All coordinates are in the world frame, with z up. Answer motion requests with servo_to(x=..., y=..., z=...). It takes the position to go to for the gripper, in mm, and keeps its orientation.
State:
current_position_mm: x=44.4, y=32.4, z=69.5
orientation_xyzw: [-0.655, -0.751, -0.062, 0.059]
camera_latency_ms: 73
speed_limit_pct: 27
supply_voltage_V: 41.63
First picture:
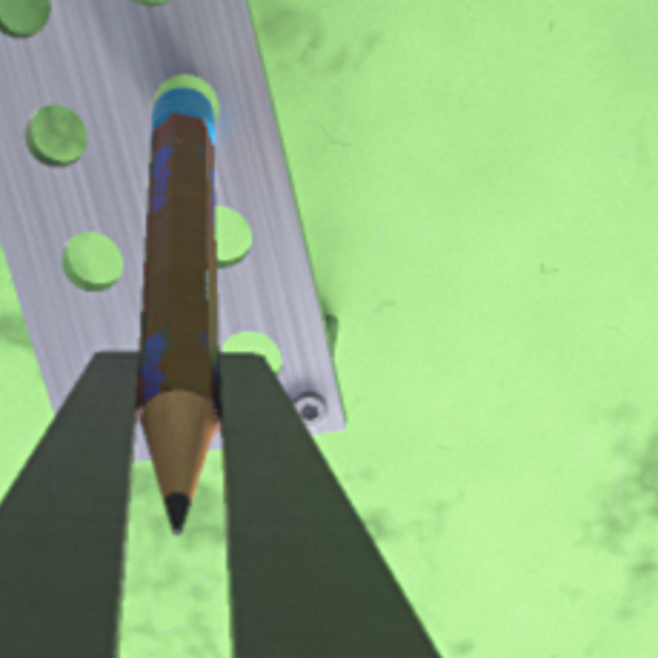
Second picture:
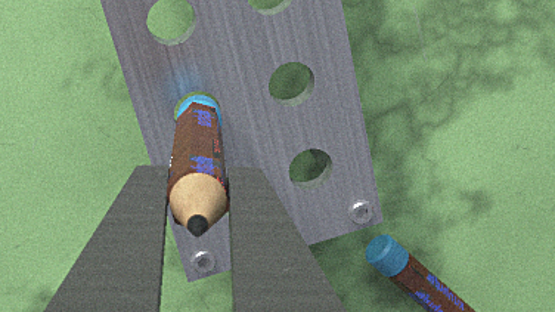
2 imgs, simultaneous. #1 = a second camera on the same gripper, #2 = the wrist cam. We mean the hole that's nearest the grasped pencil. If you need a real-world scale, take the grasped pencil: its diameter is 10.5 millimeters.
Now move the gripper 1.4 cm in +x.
servo_to(x=58.4, y=32.4, z=69.5)
